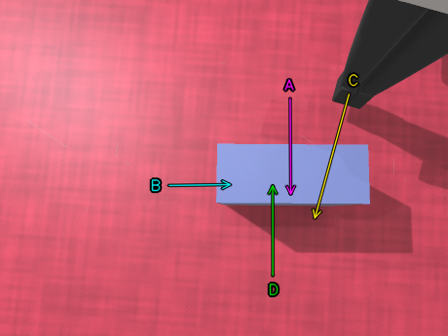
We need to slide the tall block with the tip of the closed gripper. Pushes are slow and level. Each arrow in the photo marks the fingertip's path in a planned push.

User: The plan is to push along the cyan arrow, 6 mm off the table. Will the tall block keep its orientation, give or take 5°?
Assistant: Yes.
